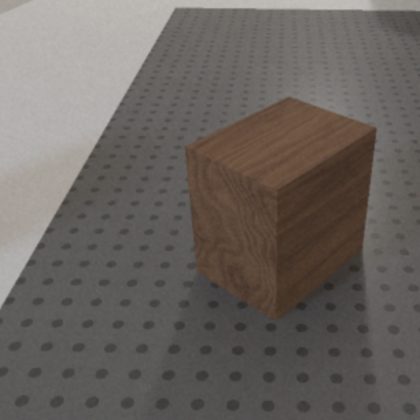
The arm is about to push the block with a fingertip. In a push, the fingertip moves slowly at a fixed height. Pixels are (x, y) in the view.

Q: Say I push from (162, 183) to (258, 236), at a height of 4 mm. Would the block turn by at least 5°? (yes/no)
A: no

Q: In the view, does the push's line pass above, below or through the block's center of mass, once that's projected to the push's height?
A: Through it

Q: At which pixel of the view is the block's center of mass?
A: (282, 202)

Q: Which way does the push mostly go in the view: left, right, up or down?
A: right
